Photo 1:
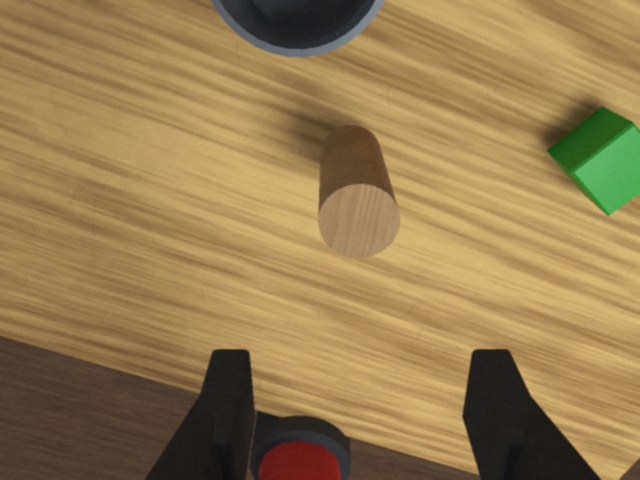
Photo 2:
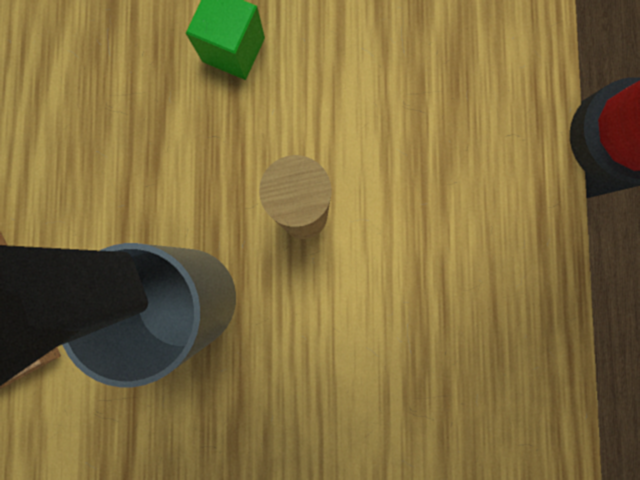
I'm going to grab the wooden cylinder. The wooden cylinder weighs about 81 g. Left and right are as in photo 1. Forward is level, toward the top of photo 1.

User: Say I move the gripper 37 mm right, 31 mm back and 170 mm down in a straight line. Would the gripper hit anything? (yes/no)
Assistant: yes
